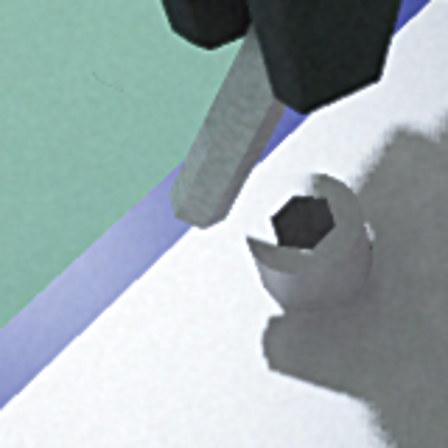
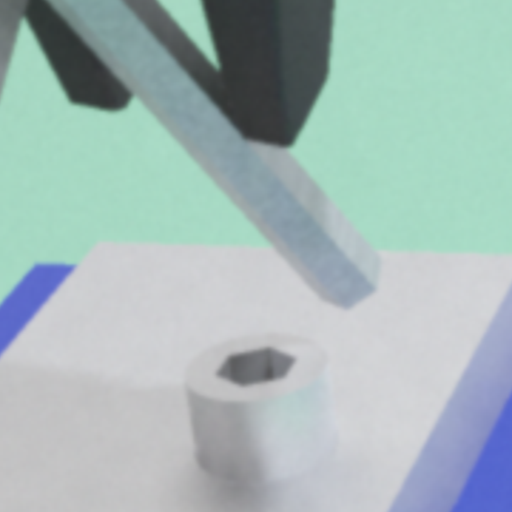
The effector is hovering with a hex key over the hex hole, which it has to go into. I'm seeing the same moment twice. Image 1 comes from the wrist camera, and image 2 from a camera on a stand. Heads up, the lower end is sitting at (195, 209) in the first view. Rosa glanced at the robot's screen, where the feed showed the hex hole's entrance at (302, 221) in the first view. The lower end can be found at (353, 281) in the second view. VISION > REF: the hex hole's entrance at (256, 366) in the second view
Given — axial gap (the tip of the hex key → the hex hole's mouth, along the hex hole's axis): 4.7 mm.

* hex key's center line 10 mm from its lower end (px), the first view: (230, 142)
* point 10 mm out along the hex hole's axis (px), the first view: (284, 167)
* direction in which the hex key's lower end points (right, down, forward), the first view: [-0.40, 0.69, 0.60]
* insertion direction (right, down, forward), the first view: [0.15, 0.60, 0.79]
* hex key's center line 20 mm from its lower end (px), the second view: (236, 149)
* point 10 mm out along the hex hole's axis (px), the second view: (241, 260)
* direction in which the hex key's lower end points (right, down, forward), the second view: [0.44, 0.54, 0.72]
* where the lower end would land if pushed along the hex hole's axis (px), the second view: (359, 330)
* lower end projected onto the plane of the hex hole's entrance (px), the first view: (206, 233)

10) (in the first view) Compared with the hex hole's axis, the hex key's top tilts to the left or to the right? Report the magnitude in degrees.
34 deg right
